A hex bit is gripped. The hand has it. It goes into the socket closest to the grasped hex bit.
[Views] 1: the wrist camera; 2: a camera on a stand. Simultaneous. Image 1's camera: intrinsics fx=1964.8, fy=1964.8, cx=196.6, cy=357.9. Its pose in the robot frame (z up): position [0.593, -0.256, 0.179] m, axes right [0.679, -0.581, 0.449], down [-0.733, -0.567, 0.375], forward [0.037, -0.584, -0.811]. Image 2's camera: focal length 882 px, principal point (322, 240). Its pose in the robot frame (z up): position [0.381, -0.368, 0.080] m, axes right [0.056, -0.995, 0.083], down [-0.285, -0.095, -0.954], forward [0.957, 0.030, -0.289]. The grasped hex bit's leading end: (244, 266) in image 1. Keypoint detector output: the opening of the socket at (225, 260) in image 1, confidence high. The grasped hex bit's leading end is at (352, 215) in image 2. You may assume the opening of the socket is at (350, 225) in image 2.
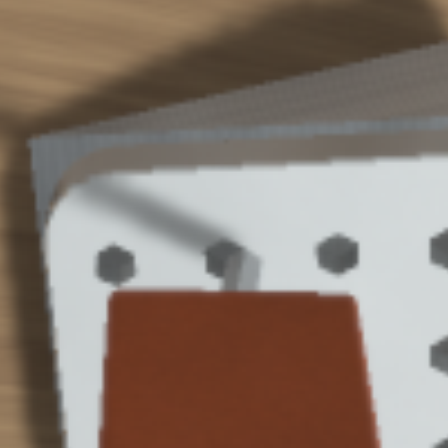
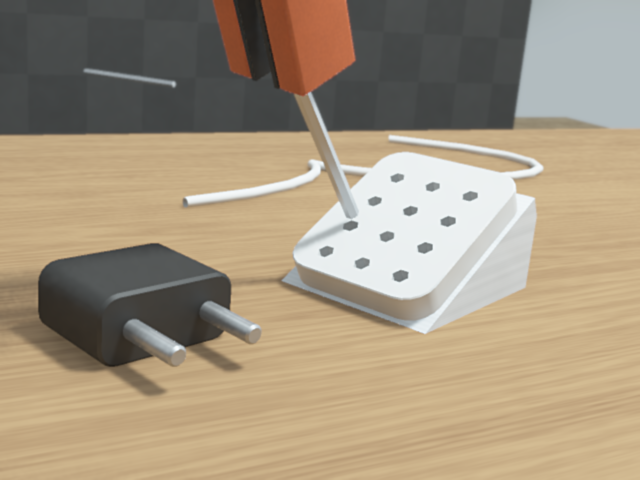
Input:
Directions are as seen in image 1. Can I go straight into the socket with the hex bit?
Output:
No. Tilt the hex bit's rear end 3° to the right and 5° away from the viewer, pivoting on its tip. Roll it 5° anticlockwise, as seen from its rear end. Move the hex bit 1.9 mm to the left. Then push it straight in.
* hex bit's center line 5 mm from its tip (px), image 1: (241, 283)
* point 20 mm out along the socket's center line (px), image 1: (221, 349)
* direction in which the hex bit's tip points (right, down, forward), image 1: [0.09, -0.37, 0.93]
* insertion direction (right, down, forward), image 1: [0.03, -0.45, 0.89]
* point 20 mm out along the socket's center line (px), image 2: (334, 165)
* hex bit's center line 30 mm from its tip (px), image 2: (315, 123)
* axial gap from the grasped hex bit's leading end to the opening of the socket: 2.1 mm
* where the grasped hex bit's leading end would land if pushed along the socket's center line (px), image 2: (354, 221)
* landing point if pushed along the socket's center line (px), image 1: (245, 257)
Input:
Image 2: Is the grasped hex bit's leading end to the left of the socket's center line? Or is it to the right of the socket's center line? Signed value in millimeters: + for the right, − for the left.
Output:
1.3
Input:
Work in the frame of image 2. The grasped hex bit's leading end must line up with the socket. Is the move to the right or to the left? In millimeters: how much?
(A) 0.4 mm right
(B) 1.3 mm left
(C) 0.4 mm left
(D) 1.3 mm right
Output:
B
